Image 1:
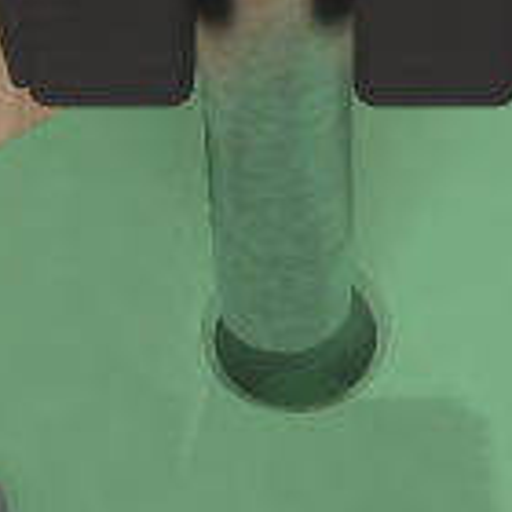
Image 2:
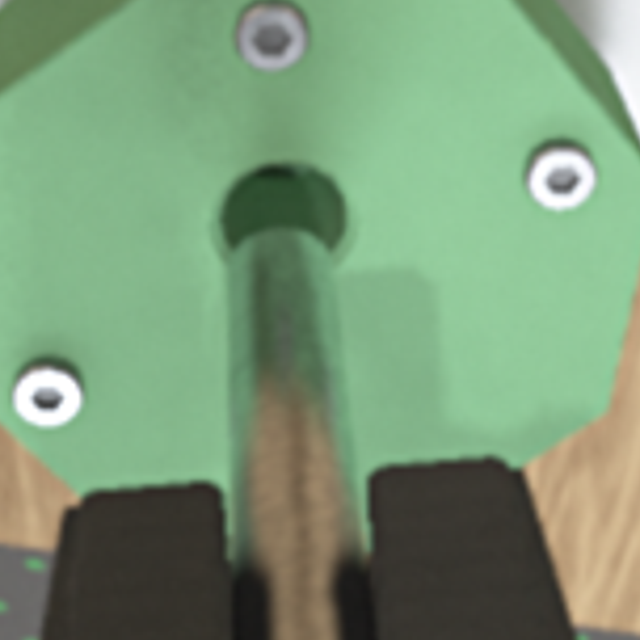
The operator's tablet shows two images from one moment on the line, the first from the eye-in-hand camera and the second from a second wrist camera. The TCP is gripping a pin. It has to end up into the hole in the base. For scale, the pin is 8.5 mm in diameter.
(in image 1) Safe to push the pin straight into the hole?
Yes. It's lined up and straight, so guide it straight in.
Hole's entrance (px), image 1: [295, 329]
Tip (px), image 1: [284, 293]
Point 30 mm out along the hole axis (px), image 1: [286, 53]
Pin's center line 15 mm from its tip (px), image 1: [279, 159]
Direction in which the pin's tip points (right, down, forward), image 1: [0.00, 0.56, 0.83]
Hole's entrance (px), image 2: [284, 224]
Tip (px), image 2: [280, 274]
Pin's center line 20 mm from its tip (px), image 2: [292, 458]
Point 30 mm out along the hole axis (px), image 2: [303, 498]
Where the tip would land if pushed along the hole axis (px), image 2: [277, 232]
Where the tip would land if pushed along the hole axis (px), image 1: [285, 338]
